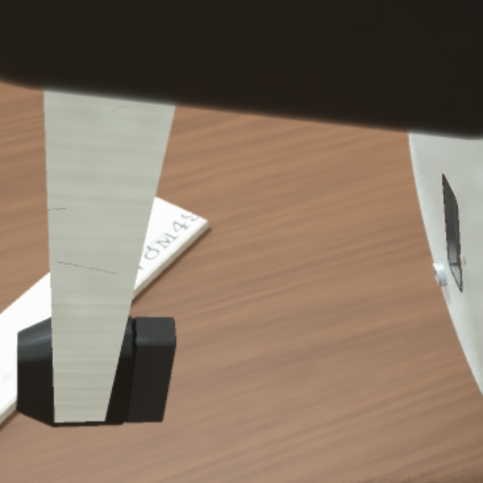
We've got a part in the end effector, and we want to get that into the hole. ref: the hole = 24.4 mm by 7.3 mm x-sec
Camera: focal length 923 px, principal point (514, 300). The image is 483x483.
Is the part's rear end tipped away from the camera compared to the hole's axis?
no
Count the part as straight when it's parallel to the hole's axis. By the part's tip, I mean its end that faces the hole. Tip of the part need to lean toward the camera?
Yes
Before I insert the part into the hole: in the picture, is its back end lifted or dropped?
Lifted
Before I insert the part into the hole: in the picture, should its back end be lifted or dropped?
Dropped
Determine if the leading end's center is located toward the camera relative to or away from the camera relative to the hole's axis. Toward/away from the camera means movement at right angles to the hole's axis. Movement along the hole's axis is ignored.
away
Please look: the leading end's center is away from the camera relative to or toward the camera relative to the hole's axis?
away
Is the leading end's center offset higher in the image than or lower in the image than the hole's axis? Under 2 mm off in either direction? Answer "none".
lower
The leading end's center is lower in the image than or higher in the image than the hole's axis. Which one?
lower
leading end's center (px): (168, 371)
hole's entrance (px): (452, 235)
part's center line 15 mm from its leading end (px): (80, 372)
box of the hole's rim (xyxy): [443, 176, 461, 290]
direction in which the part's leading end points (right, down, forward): [0.89, 0.03, 0.46]
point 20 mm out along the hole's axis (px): (350, 263)
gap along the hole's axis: 57 mm
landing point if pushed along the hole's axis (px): (455, 288)
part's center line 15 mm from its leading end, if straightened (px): (85, 395)
